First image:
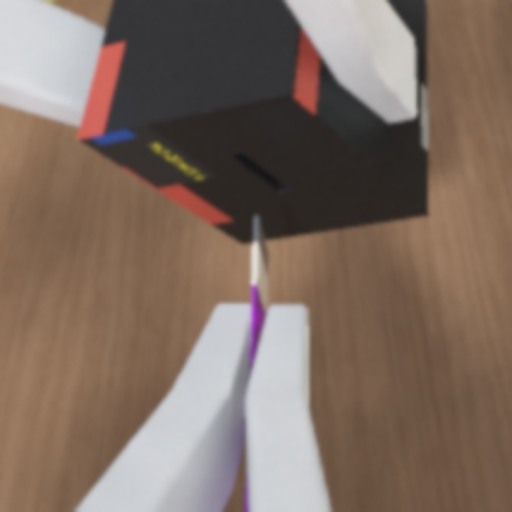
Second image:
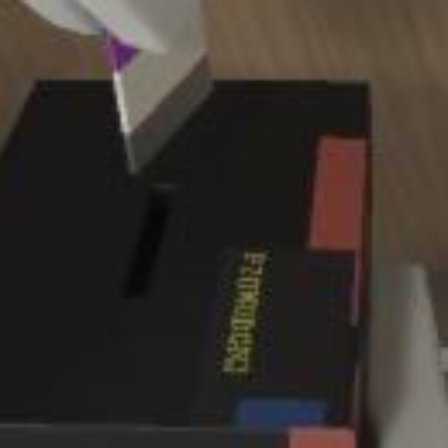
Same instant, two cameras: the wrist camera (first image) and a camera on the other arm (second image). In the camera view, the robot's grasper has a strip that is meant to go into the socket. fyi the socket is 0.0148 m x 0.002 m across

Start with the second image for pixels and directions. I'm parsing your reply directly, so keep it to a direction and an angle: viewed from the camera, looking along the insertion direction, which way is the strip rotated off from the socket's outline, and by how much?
clockwise 23.5°
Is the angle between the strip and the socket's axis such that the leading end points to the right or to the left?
Right
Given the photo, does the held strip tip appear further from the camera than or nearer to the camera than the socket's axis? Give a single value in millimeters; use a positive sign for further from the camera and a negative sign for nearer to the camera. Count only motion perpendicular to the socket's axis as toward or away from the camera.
4.4
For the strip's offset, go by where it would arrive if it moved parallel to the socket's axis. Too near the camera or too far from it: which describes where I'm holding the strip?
Too far from it.
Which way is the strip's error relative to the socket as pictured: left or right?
Right
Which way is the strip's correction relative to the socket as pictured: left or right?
Left
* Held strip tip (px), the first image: [261, 235]
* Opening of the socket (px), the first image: [260, 173]
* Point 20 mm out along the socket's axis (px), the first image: [244, 310]
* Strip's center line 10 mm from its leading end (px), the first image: [259, 302]
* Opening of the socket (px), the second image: [150, 237]
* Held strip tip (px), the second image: [174, 129]
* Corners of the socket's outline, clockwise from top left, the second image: [154, 186], [174, 186], [145, 294], [122, 294]
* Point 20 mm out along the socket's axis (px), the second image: [142, 32]
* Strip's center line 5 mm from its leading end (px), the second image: [166, 80]
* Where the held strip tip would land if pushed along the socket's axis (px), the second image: [176, 204]
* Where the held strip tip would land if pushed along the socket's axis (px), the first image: [266, 186]
